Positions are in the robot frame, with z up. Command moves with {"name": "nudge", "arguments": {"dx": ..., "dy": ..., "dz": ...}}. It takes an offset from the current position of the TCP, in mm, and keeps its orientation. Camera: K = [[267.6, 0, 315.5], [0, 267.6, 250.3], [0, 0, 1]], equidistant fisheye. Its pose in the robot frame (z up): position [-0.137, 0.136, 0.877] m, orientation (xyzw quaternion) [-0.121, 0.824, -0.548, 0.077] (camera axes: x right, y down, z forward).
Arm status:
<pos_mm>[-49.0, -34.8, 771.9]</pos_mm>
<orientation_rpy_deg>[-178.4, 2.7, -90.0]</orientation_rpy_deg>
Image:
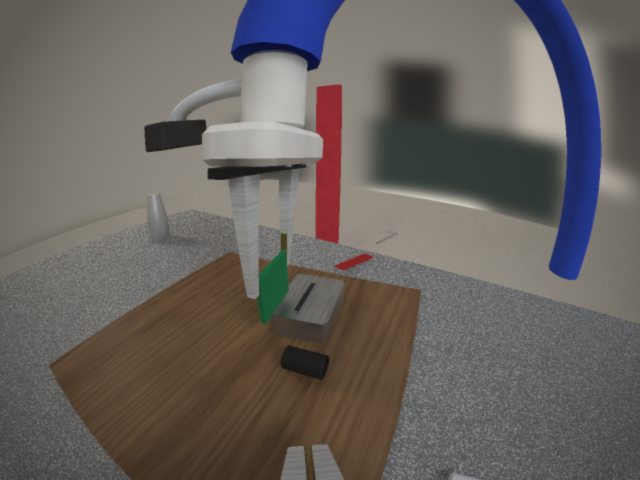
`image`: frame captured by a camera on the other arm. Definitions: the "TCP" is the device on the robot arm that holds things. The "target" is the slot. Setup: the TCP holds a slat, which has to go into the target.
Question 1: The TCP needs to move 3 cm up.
{"name": "nudge", "arguments": {"dx": 0.0, "dy": 0.0, "dz": 30.0}}
